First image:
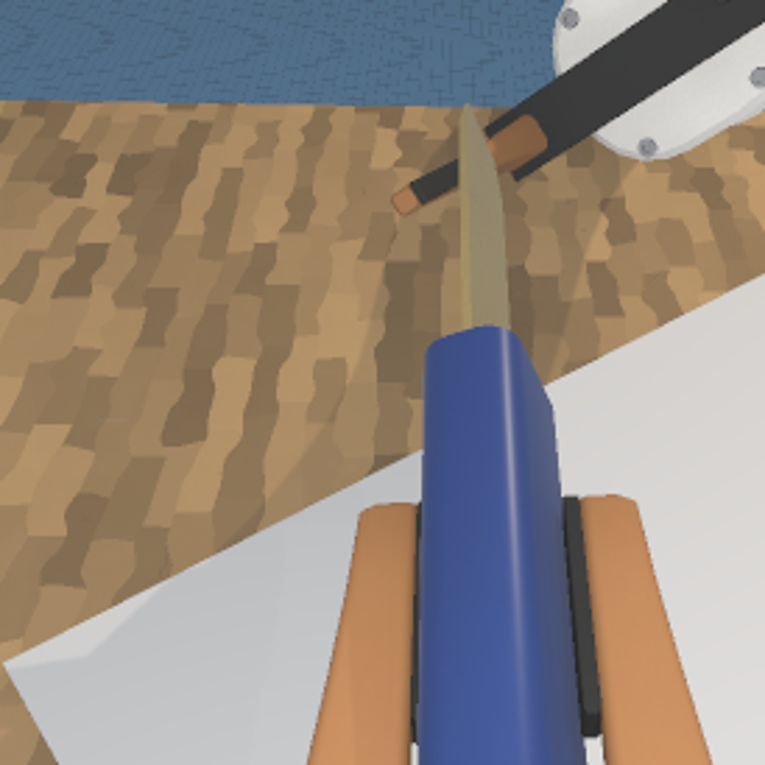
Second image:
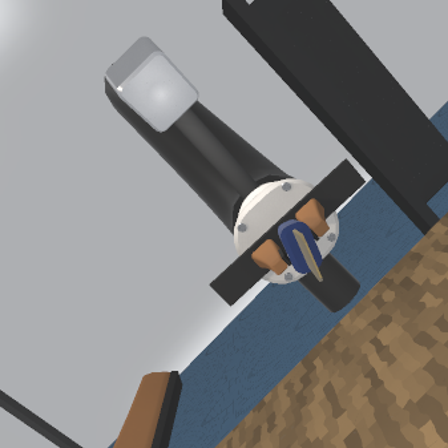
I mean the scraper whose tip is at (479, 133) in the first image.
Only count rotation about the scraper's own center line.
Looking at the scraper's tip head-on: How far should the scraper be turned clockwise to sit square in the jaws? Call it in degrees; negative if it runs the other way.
-18.6
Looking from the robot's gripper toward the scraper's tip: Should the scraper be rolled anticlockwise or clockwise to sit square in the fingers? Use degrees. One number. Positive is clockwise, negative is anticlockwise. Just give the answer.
18.6
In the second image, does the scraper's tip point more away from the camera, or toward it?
toward
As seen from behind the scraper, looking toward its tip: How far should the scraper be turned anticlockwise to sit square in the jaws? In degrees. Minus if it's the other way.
-18.6
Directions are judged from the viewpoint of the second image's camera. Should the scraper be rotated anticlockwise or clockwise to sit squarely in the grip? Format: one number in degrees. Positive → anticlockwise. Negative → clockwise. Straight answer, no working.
18.6
